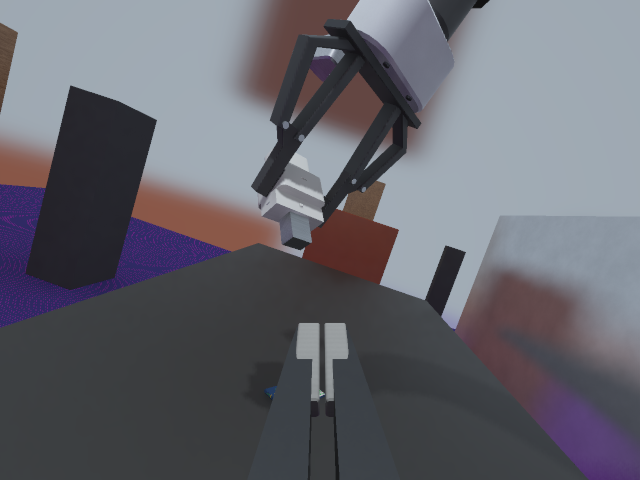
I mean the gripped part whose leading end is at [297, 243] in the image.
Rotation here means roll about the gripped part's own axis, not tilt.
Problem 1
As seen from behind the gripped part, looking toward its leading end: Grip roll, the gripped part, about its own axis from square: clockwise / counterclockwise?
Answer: Clockwise
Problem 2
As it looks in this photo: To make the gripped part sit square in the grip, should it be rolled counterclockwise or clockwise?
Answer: Clockwise
